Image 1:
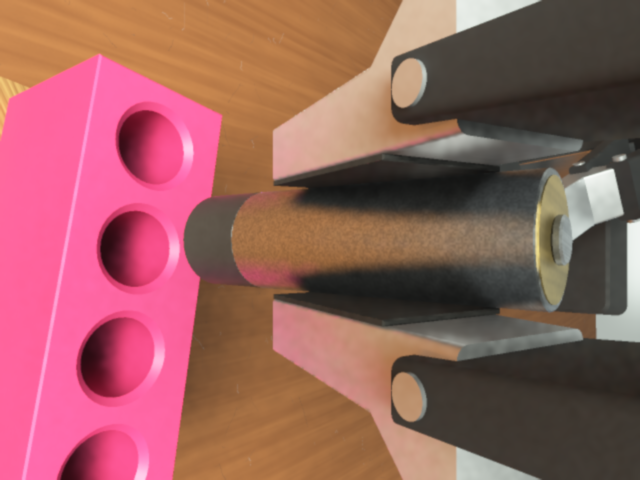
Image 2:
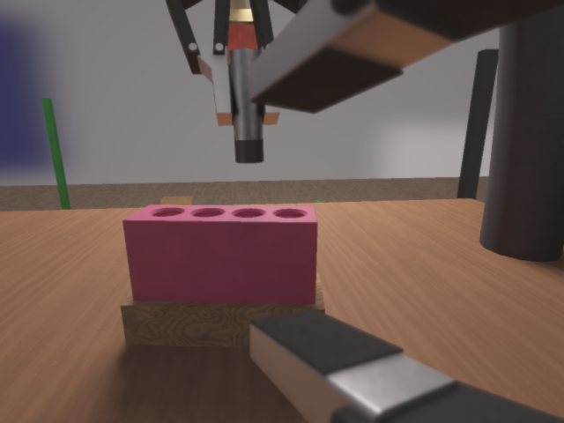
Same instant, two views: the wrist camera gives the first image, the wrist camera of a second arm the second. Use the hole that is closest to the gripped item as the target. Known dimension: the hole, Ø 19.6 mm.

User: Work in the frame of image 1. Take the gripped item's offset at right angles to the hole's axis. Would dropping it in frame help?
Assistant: Yes
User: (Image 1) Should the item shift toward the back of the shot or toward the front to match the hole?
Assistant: Toward the back
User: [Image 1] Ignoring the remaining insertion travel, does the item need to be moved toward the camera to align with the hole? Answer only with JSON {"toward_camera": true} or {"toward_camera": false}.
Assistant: {"toward_camera": false}
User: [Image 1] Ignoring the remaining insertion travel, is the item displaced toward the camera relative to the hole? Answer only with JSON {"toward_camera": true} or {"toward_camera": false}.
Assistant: {"toward_camera": true}
